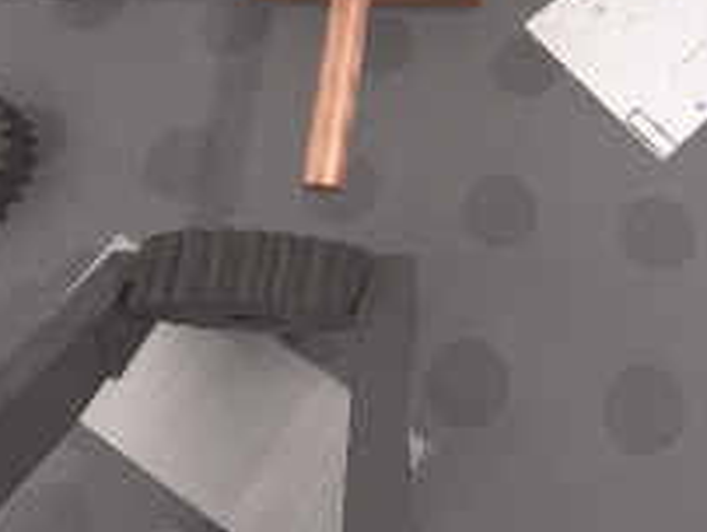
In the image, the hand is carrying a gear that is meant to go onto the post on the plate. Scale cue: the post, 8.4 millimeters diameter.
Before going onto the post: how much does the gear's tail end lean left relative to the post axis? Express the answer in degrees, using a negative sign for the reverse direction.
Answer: 0
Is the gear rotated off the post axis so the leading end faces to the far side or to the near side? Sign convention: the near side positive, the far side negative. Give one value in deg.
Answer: 0
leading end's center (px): (266, 254)
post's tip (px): (321, 188)
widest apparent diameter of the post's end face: 43 px
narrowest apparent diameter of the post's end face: 11 px
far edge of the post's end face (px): (320, 194)
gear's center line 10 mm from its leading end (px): (256, 309)
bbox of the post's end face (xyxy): [300, 182, 343, 194]
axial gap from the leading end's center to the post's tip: 14 mm
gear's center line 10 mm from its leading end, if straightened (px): (256, 309)
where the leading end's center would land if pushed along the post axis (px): (278, 185)
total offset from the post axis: 8 mm
